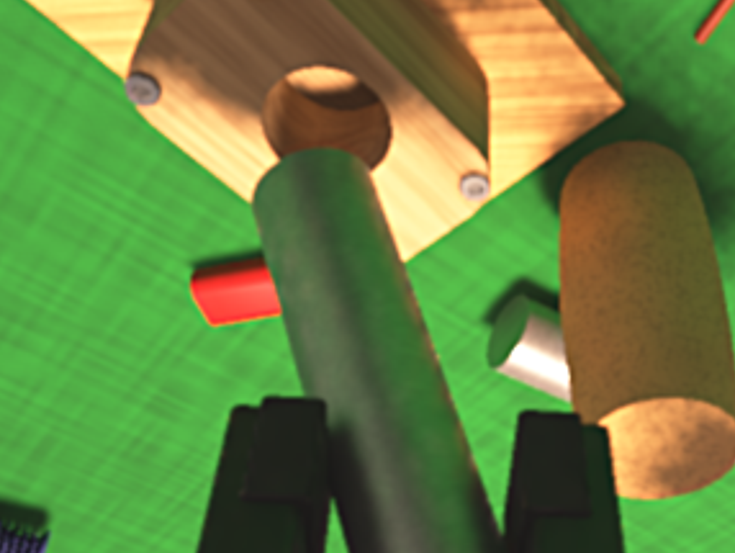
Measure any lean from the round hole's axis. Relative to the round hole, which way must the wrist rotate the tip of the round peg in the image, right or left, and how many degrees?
Right, 20.0 degrees

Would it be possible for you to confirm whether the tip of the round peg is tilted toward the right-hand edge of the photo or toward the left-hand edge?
It is tilted toward the left-hand edge.

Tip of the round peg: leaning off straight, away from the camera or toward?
Toward

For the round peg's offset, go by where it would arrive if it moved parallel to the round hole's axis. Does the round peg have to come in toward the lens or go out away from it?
out
